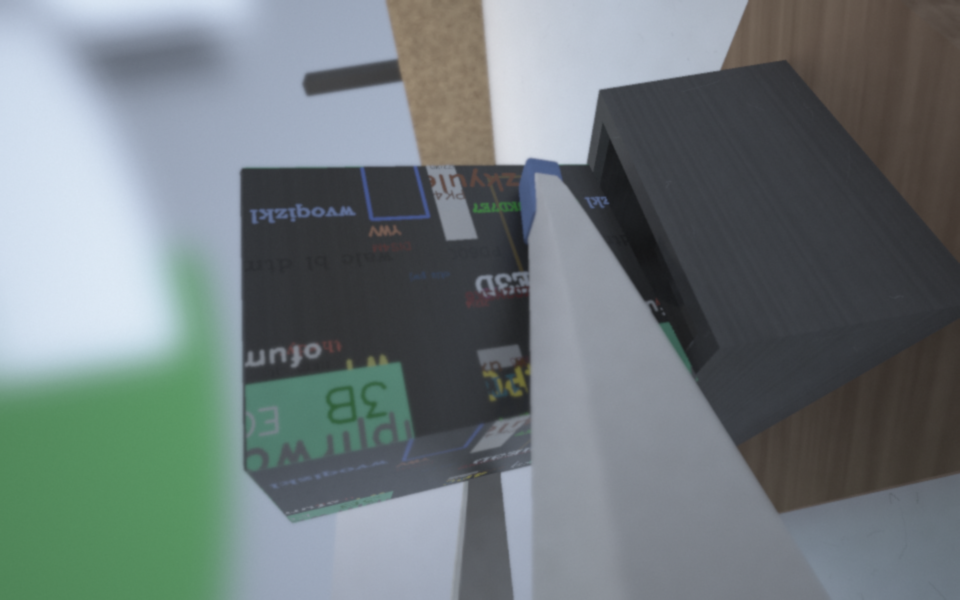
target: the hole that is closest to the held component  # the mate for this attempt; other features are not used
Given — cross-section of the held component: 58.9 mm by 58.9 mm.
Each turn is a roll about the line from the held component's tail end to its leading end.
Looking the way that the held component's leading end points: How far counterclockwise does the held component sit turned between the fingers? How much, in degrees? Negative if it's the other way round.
-11.8
